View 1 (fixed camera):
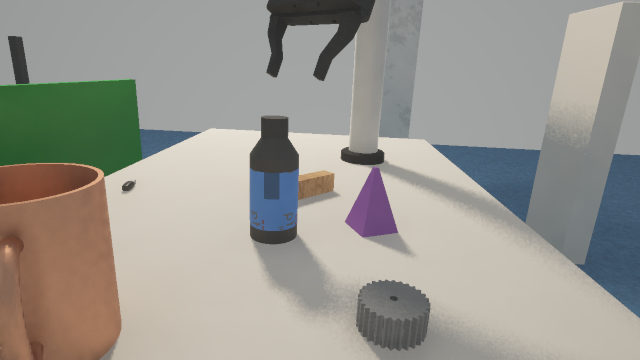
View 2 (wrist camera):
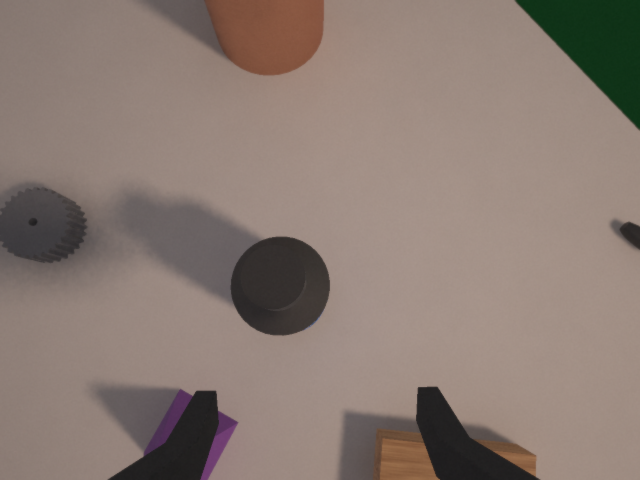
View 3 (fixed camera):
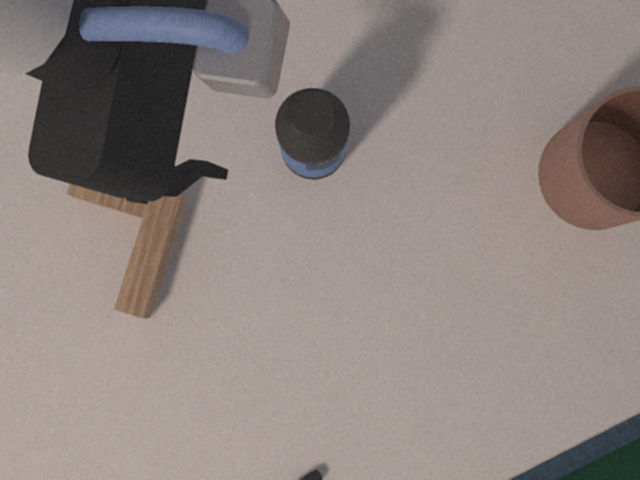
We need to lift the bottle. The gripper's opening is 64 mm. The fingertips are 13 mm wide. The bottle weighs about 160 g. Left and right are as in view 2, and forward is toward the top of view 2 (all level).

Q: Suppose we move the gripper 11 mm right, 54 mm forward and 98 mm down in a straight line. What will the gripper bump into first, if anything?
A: The bottle
